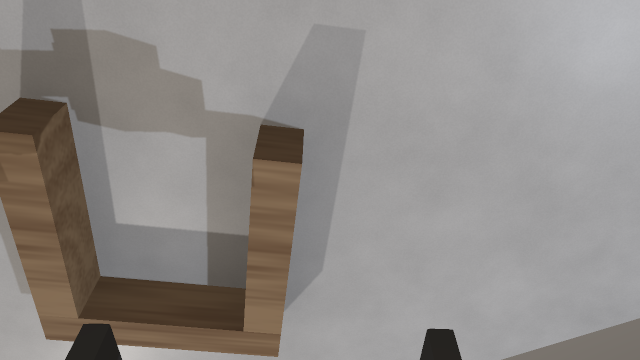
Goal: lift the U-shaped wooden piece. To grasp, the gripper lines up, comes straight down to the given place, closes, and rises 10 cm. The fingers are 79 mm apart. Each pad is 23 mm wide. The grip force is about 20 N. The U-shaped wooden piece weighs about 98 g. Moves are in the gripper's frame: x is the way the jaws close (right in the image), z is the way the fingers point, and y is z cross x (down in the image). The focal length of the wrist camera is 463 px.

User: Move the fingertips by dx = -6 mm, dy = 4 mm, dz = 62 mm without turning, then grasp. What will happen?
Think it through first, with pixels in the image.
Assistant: Open fingertips: [163, 214] and [372, 218]
Their height above the table: 37 mm
Way in: clear.
Between the pads: nothing. They close 9 mm short of it.
Answer: The fingers miss it, and close on air.

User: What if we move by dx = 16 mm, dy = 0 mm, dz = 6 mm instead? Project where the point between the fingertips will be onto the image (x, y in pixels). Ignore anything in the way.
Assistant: [331, 333]

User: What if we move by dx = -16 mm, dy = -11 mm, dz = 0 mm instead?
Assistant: [204, 324]

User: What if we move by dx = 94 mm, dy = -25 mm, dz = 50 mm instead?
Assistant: [568, 175]

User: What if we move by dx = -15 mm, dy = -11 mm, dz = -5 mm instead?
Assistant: [207, 340]
